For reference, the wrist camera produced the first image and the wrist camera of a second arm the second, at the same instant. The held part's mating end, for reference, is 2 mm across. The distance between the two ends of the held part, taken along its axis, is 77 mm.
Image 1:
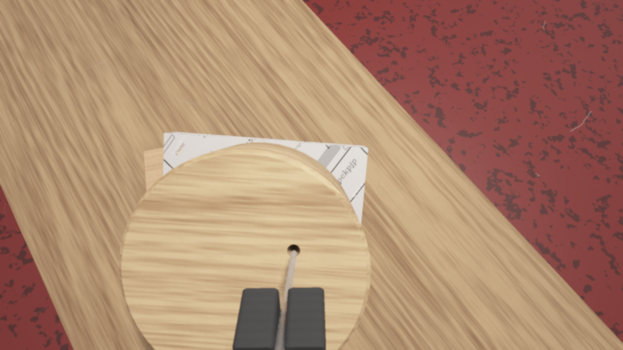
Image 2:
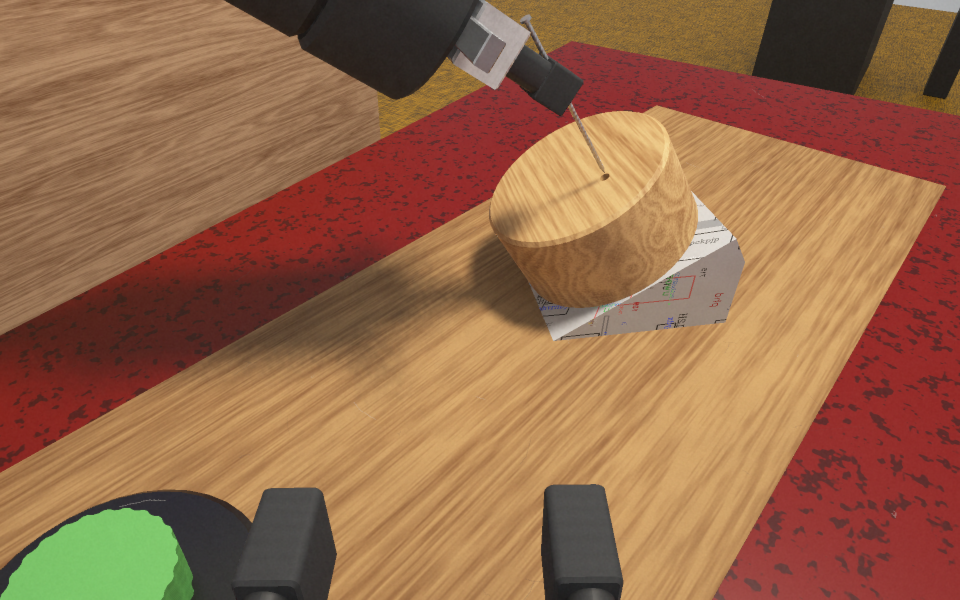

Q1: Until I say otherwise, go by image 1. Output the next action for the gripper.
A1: It's lined up and straight, so slide it straight in.
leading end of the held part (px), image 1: (294, 250)
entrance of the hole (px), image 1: (293, 250)
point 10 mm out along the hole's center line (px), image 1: (292, 260)
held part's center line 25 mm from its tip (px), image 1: (289, 279)
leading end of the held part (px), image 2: (604, 172)
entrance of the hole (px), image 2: (604, 177)
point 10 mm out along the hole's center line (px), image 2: (596, 160)
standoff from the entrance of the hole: 2 mm
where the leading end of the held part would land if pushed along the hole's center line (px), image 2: (606, 176)
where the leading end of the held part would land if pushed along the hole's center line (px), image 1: (294, 248)
